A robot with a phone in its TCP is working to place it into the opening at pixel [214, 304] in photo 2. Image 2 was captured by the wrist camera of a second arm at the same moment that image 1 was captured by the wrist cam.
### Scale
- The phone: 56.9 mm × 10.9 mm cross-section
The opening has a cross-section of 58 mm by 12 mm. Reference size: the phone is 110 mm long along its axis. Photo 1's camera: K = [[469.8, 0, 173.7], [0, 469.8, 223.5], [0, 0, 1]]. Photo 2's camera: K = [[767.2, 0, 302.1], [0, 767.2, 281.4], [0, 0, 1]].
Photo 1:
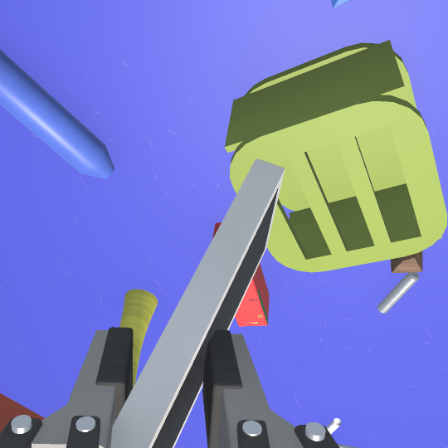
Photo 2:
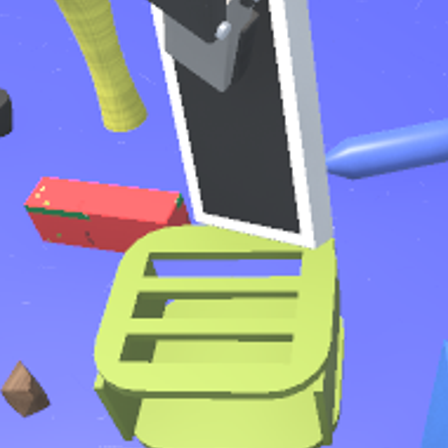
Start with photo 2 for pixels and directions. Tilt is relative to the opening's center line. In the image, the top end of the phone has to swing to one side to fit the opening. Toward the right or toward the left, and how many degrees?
Toward the left, 3.9°
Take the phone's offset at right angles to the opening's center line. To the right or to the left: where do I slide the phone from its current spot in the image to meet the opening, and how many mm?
To the left, 22.8 mm
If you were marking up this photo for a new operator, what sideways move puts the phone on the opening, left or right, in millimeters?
Left, 22.8 mm
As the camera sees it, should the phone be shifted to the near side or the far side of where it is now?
the near side
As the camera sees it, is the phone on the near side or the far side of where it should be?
the far side
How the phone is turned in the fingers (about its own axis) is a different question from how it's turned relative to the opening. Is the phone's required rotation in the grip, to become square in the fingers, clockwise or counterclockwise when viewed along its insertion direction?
Clockwise
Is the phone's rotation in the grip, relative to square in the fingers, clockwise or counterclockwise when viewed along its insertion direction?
Counterclockwise
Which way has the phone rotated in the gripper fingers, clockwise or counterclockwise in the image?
Counterclockwise
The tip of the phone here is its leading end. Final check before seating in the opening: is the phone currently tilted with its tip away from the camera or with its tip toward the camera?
It is tilted with its tip 21.1° toward the camera.
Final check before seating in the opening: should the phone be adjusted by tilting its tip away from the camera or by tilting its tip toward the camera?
It should be adjusted by tilting its tip 21.1° away from the camera.
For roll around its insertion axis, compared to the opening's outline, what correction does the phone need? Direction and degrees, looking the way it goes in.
Counterclockwise 30.5°
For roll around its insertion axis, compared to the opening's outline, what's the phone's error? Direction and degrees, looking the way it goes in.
Clockwise 30.5°
